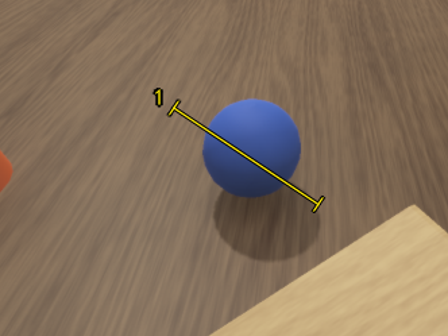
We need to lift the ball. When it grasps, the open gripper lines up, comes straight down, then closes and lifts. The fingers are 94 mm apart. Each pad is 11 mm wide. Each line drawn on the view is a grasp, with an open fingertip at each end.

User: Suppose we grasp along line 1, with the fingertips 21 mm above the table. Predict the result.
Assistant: It's held firmly, and lifts cleanly.
